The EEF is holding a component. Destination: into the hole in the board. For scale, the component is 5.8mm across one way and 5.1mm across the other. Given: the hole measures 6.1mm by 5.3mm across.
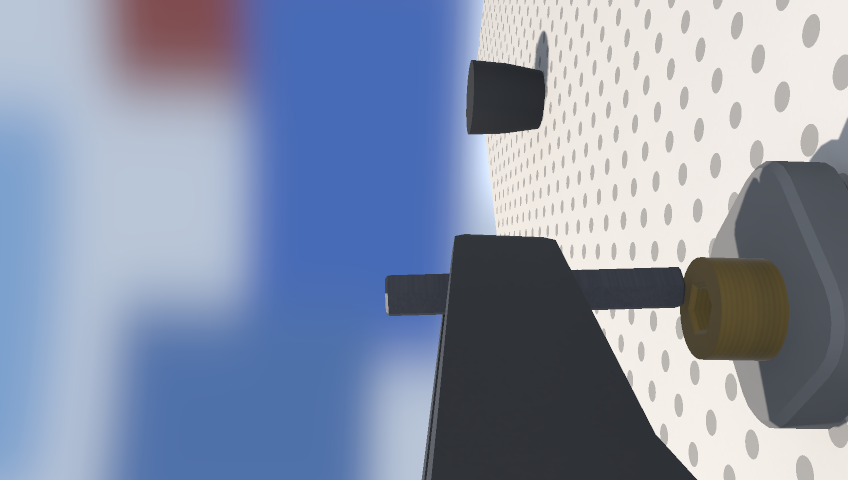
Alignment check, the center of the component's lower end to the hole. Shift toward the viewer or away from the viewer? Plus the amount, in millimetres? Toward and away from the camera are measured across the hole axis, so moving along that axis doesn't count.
5.8 mm toward
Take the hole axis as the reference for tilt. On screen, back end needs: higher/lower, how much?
Higher, 3°
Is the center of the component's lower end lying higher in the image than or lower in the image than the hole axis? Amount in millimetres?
2.6 mm higher
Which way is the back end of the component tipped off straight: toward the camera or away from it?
The back end is tipped away from the camera.
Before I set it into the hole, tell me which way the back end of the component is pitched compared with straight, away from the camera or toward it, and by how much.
Away from the camera by 2°
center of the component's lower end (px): (679, 287)
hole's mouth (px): (699, 308)
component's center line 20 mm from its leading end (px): (528, 291)
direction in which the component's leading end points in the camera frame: [1.00, -0.03, 0.01]
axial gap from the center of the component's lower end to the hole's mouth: 0.3 mm
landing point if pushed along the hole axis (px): (681, 287)
